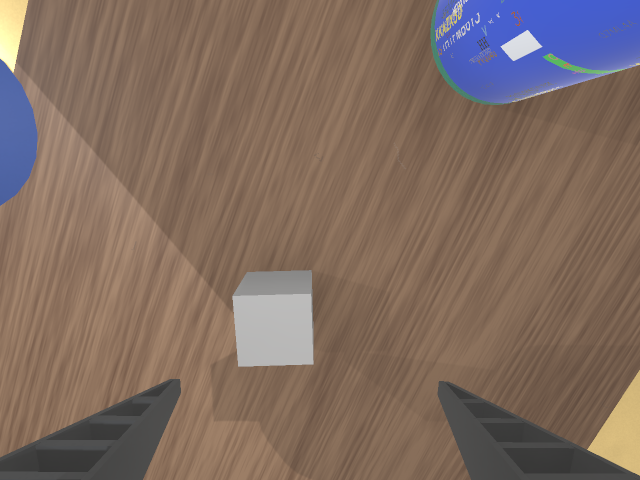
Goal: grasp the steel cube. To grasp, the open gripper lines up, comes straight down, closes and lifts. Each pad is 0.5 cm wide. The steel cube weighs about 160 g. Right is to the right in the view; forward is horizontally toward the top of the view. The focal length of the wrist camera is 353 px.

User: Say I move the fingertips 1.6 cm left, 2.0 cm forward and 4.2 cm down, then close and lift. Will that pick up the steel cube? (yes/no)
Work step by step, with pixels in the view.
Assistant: Open fingertips: (174, 279) and (368, 282)
Their height above the table: 0.5 cm
Way in: clear.
The fingers overlap it by 2.2 cm from their tips.
Width at the pads: 2.7 cm
Once gripped, the pads press on it head-on.
Weight: about 160 g
Center of mass: (277, 314), 1.3 cm horizontally from the middle of where it's gripped
The pads can hold that.
Answer: yes

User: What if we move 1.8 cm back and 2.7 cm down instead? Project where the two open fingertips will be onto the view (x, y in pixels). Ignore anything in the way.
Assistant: (209, 383) and (411, 385)

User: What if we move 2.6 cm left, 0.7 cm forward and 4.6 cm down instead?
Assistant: (157, 305) and (342, 307)

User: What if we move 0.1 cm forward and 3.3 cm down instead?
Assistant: (211, 333) and (410, 335)

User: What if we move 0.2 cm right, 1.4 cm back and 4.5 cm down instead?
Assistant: (227, 350) and (406, 352)

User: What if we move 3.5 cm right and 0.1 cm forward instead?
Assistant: (295, 381) and (550, 383)

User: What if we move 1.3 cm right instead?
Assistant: (225, 384) and (480, 386)

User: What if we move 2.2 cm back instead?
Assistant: (186, 447) and (433, 448)
